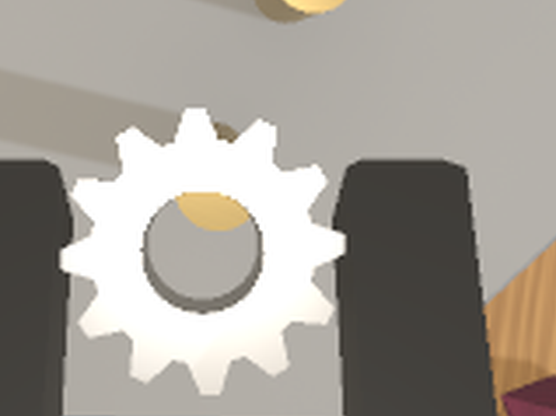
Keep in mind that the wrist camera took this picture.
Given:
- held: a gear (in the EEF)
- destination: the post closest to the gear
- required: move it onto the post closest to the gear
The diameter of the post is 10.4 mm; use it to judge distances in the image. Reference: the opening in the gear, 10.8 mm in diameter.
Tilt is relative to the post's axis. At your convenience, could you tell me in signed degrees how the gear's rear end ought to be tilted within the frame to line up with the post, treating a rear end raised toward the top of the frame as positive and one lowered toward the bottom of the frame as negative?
-7°
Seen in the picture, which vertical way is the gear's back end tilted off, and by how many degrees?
Up, 7°
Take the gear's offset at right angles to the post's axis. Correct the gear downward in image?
No
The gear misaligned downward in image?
Yes
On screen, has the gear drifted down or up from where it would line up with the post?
Down
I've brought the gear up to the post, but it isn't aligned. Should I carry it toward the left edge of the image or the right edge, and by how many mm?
The right edge, 1.9 mm
